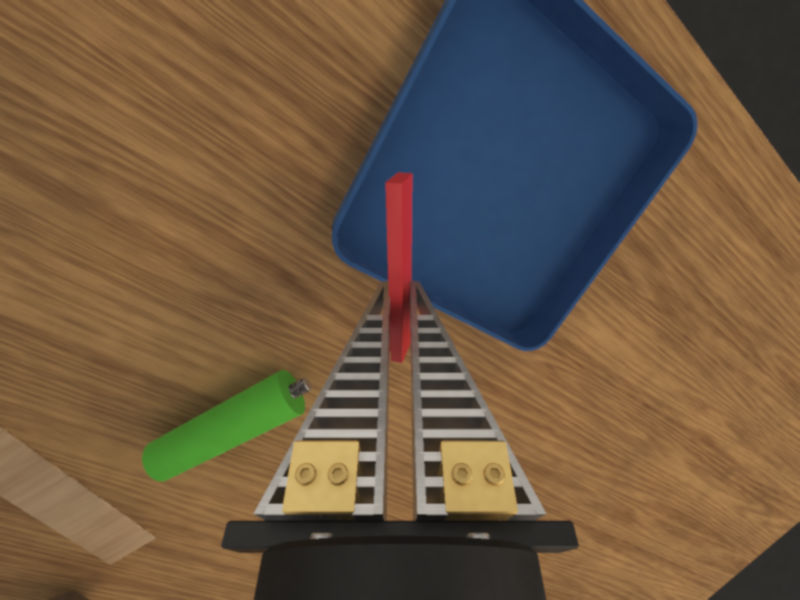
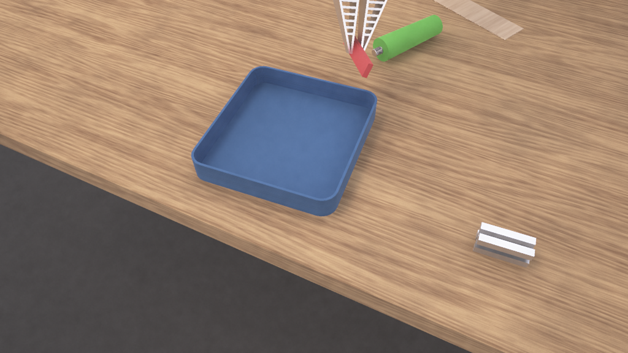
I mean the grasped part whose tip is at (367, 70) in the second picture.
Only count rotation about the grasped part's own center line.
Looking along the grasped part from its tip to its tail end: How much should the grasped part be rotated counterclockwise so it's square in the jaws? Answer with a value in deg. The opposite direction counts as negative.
16
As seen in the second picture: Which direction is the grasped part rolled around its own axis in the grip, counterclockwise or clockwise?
Clockwise
